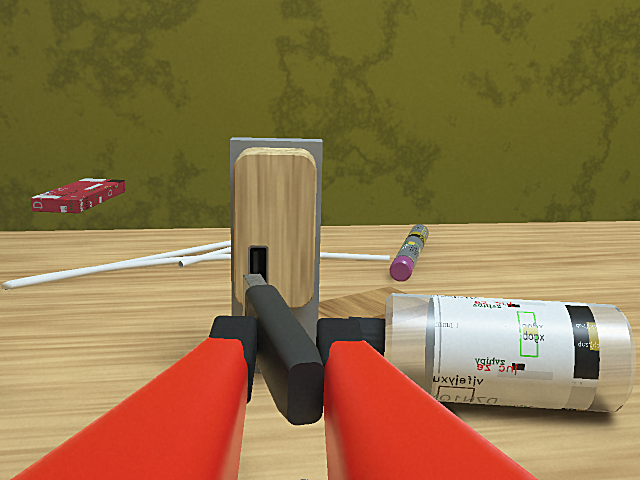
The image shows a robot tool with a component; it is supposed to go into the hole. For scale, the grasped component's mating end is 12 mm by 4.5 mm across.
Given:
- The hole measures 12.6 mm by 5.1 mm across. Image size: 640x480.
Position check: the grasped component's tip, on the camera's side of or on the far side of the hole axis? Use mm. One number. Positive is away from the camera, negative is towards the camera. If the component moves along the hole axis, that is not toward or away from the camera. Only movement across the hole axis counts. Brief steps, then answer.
Tip at (251,296), hole at (258,266)
Gap along the axis ≈ 40.3 mm
Pushed straight in, it lands at (259,253)
Its miss has a component of 13.3 px towards the camera
Scale that way ≈ 3.06 px/mm
Offset = 13.3 / 3.06 = 4.3 mm
So: -4.3

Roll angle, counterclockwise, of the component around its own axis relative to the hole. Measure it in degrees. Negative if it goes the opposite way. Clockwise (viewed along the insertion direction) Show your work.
Across its tip, its midline runs from (242,296) to (260,295)
Matched to the hole, that would run from (242,297) to (260,295)
So it's rolled about 1° clockwise
So: -1
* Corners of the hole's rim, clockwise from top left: (250,247), (266,247), (266,285), (250,285)
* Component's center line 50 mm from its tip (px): (301,386)
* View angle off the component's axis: 22°
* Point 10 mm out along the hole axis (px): (256,276)
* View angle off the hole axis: 17°
